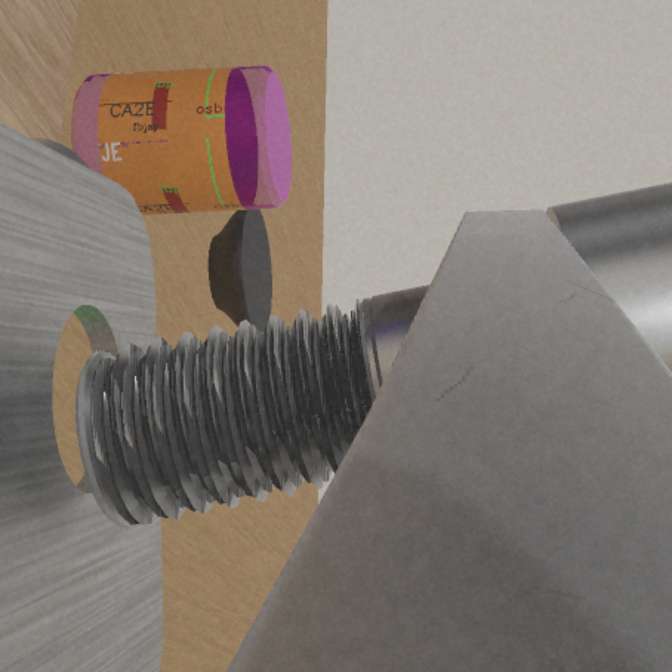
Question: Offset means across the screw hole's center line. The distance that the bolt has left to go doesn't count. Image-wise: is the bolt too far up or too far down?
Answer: Too far down

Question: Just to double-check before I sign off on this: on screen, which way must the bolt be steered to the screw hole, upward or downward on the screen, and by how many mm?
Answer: Upward, 5 mm

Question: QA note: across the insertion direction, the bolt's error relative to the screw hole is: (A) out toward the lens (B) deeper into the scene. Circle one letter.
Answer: A

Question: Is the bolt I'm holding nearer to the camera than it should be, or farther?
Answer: It's nearer than it should be.

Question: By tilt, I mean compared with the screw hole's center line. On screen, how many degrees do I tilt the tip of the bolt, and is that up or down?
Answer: 8°, up
